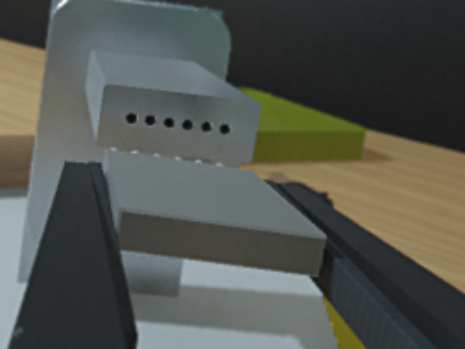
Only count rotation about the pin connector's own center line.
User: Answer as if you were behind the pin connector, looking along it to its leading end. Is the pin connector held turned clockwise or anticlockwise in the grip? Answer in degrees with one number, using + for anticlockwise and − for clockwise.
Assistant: -1.6
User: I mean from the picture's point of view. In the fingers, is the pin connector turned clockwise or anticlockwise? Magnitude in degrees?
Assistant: 1.6 degrees clockwise
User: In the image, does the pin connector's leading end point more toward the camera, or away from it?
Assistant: away
